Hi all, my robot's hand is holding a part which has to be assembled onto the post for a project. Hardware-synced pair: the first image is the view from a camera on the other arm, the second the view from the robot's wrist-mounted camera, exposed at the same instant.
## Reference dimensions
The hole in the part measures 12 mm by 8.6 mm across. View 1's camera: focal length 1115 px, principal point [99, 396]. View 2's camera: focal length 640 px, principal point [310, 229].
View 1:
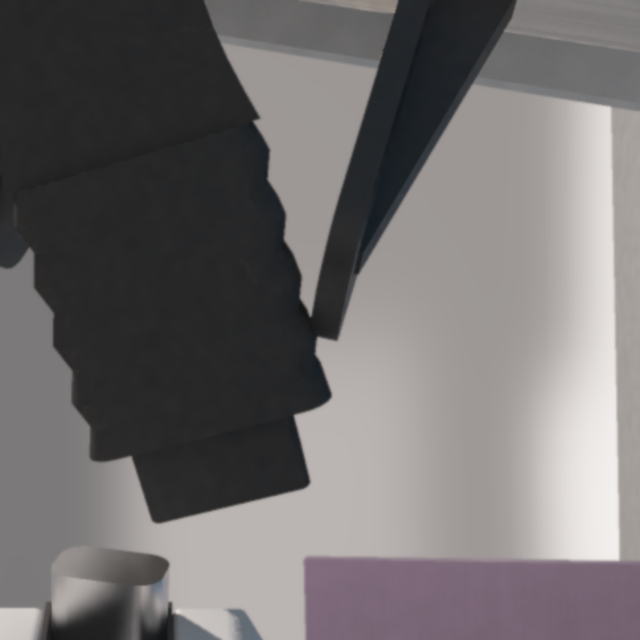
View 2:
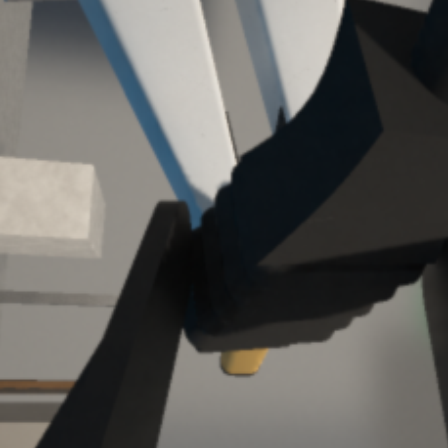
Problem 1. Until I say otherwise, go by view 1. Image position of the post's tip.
[110, 565]
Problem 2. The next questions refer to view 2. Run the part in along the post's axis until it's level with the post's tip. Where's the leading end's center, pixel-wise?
[237, 315]
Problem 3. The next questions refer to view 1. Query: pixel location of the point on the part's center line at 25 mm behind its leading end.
[167, 268]
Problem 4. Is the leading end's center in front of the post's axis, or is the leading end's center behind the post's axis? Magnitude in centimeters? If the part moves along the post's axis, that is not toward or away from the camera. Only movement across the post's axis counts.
1.67 cm behind
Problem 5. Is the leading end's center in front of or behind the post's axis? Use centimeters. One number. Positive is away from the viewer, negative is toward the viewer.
+1.67
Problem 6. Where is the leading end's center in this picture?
[229, 481]
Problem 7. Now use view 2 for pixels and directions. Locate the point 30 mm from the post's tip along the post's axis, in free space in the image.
[314, 145]
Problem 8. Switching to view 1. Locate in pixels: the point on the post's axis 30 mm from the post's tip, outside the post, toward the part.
[115, 260]
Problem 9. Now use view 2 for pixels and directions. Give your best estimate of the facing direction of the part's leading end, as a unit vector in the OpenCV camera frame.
[-0.43, 0.43, 0.79]
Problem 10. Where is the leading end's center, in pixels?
[239, 311]
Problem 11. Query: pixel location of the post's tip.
[288, 221]
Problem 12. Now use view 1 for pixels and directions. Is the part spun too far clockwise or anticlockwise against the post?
anticlockwise
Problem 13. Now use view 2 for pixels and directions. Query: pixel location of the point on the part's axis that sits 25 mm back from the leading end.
[299, 253]
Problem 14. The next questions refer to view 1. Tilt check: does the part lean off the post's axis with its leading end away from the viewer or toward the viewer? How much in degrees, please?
3° away
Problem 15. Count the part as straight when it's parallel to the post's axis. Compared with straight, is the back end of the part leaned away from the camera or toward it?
Toward the camera
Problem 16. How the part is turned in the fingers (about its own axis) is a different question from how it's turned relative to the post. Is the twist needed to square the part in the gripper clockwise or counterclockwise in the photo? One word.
clockwise
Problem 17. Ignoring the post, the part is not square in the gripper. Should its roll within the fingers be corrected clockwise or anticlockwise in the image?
Clockwise
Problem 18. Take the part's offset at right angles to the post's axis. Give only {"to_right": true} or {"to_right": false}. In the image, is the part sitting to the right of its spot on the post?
{"to_right": true}
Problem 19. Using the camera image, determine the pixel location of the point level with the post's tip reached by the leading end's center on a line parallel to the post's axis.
[228, 508]
